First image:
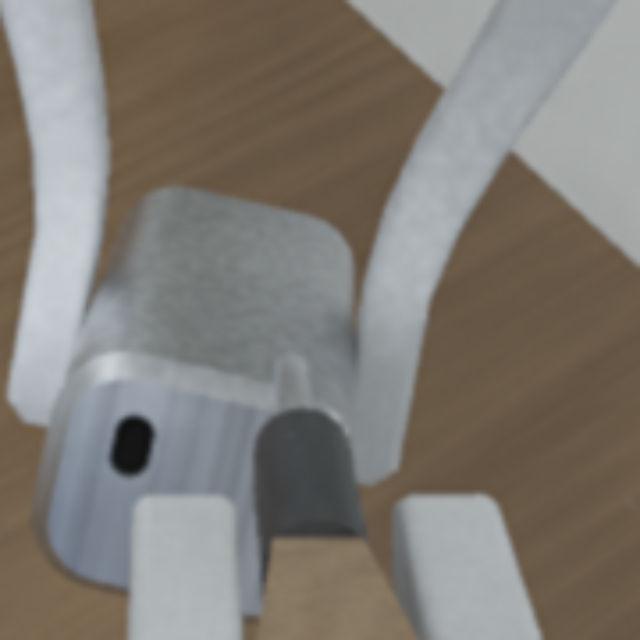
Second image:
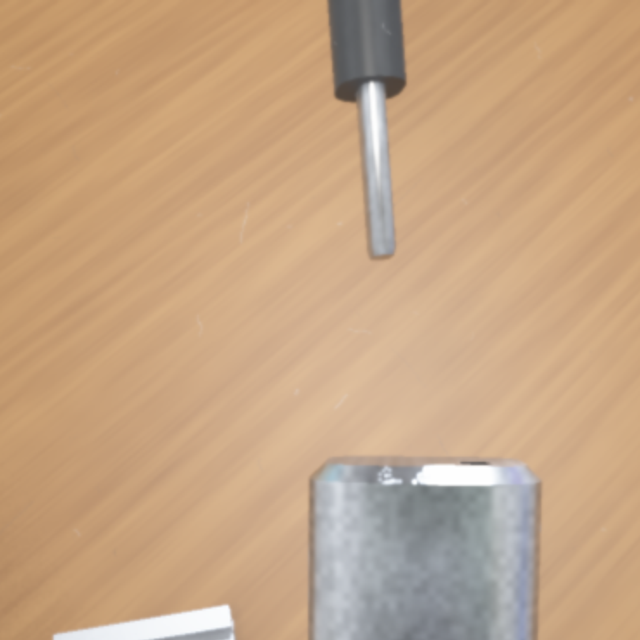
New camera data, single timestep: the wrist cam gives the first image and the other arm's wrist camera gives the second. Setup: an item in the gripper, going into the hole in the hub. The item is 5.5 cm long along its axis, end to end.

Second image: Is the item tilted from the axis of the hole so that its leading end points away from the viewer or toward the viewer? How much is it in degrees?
1 deg toward
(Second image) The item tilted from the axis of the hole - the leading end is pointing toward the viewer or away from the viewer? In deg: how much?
1 deg toward
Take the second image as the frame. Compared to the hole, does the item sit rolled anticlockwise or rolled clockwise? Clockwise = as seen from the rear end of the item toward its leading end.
Anticlockwise
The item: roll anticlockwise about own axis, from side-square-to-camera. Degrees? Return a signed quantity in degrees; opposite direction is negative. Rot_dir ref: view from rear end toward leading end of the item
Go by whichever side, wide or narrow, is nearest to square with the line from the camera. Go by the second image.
12
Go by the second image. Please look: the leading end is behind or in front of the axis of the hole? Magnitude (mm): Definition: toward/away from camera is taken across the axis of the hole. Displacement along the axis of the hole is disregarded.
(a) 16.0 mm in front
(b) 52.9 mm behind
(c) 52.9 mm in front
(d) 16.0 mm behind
a
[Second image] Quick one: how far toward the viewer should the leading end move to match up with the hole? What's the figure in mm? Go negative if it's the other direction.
-16.0
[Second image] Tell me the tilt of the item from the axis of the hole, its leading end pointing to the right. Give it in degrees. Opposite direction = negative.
5
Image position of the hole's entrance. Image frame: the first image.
[132, 446]
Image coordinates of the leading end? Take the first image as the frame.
[290, 378]
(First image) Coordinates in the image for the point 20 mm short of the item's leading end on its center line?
[306, 499]
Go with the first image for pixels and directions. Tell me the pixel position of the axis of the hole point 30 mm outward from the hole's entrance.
[88, 611]
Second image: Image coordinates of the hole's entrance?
[475, 463]
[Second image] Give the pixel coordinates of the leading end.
[382, 257]
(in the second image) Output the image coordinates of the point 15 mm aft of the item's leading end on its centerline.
[370, 89]
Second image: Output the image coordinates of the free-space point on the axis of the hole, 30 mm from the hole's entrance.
[481, 176]
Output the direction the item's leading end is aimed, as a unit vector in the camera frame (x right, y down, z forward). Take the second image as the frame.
[0.07, 0.99, 0.08]
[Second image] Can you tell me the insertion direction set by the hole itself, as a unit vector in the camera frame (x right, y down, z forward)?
[-0.01, 1.00, 0.10]
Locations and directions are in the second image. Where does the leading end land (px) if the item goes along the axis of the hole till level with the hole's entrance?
[379, 472]
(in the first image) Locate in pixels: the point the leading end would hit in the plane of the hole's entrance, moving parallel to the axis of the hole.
[297, 292]
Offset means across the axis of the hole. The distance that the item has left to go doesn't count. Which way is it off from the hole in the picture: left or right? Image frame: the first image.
Right
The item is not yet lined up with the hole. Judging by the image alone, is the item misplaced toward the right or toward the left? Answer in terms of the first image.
Toward the right
